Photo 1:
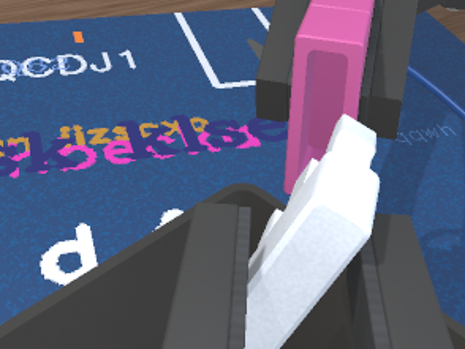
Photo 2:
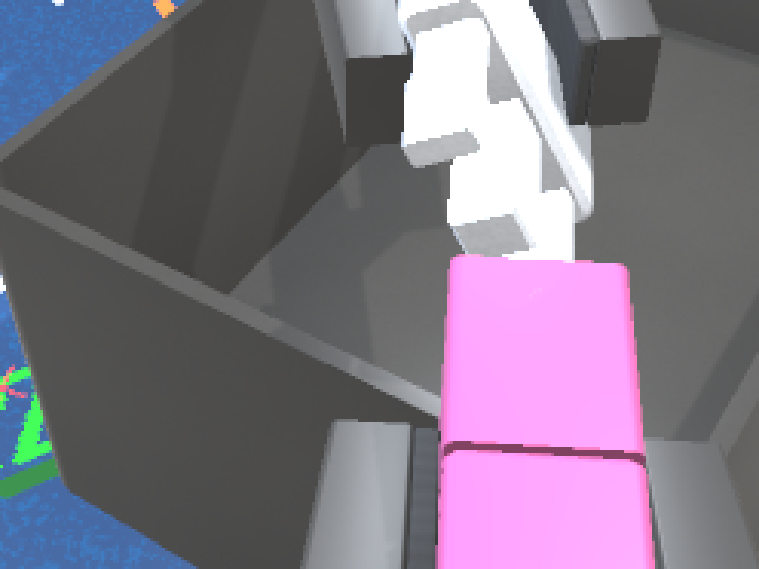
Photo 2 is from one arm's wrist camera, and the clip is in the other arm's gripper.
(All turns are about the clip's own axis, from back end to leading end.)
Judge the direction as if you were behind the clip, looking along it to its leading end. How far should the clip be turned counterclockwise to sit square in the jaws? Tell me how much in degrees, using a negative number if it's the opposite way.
25
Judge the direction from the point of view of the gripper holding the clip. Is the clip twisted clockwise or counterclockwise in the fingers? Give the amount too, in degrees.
25° clockwise
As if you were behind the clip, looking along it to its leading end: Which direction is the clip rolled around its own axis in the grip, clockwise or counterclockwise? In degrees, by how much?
25° clockwise
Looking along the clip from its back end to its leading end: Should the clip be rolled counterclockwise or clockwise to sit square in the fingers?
counterclockwise
